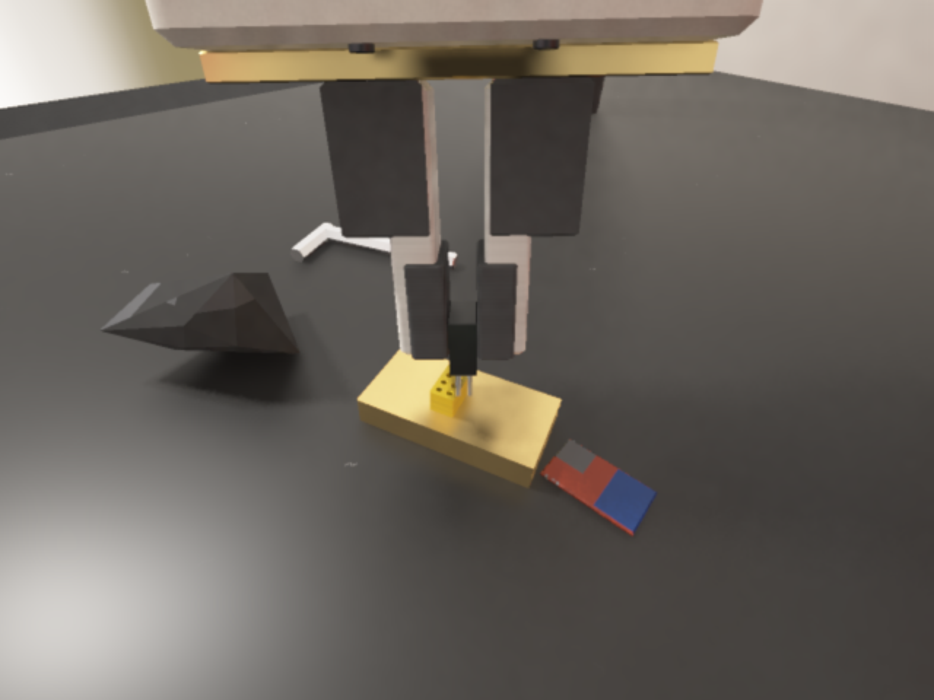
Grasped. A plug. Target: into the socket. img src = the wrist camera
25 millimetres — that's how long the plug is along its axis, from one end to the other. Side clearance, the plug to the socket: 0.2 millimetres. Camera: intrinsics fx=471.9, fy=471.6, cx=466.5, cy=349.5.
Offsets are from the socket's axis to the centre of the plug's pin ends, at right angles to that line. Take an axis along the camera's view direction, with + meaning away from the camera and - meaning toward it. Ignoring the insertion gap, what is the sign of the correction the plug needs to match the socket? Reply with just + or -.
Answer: +
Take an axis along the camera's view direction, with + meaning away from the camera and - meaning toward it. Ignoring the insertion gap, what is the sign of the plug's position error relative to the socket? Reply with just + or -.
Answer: -
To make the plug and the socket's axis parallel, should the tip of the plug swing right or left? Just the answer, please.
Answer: Left
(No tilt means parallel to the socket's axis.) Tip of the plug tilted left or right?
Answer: Right
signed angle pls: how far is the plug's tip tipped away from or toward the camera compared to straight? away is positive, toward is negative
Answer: -12°
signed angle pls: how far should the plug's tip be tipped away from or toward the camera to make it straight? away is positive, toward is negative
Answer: +12°
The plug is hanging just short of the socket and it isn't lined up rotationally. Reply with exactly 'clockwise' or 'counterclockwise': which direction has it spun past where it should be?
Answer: counterclockwise
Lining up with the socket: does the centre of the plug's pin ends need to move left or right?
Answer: Left
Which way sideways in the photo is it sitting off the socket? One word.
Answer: right
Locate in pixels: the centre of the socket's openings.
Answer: [451, 380]
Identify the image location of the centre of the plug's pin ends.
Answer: [464, 384]
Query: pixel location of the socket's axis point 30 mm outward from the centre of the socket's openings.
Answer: [455, 303]
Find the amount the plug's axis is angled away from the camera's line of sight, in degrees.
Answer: 56°
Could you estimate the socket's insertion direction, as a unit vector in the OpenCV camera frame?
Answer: [-0.05, 0.75, 0.66]
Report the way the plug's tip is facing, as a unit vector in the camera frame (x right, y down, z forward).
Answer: [0.02, 0.87, 0.50]
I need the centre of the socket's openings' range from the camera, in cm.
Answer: 14.9 cm
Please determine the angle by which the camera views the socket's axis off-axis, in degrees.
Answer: 45°
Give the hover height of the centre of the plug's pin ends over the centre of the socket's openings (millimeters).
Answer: 1.5 mm
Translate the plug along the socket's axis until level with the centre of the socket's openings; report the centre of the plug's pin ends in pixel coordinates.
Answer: [464, 388]
